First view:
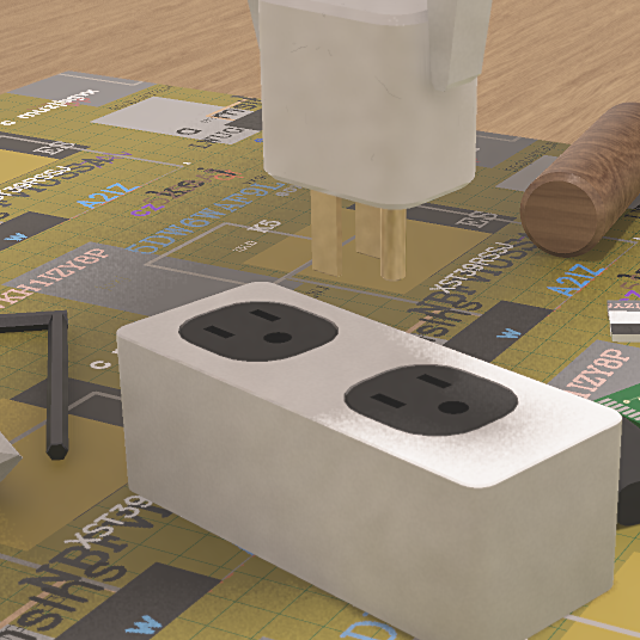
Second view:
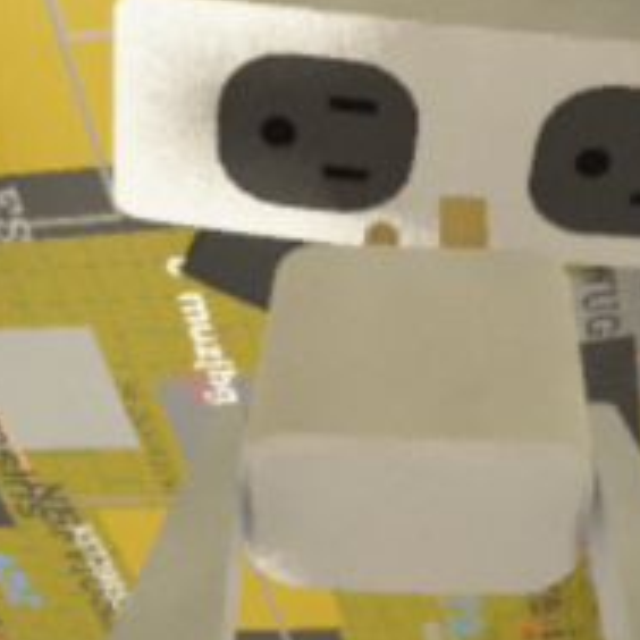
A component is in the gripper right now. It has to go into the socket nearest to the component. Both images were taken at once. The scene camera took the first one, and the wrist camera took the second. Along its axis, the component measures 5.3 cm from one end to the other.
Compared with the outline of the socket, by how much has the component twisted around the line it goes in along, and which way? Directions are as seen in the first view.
Anticlockwise, 5.1°.
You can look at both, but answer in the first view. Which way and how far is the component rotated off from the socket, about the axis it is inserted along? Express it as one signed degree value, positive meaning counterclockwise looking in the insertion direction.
+5.1°
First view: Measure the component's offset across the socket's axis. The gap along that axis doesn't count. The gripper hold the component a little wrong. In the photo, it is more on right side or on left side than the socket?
Left side
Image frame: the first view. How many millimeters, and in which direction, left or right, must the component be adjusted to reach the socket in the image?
12 mm, right
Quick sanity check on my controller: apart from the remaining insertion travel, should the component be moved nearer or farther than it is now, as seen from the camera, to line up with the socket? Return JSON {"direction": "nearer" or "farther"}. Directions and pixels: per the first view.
{"direction": "nearer"}
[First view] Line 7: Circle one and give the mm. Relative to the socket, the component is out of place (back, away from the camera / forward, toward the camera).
Back, away from the camera, 12 mm
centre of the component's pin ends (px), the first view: [369, 270]
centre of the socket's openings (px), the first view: [430, 398]
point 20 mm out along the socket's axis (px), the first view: [431, 300]
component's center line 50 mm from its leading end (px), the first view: [367, 8]
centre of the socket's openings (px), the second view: [315, 136]
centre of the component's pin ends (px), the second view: [423, 234]
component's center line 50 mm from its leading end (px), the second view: [414, 509]
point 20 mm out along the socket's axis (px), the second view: [303, 212]
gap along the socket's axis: 21 mm
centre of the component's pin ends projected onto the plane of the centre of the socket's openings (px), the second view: [424, 151]
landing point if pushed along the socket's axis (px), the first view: [370, 372]
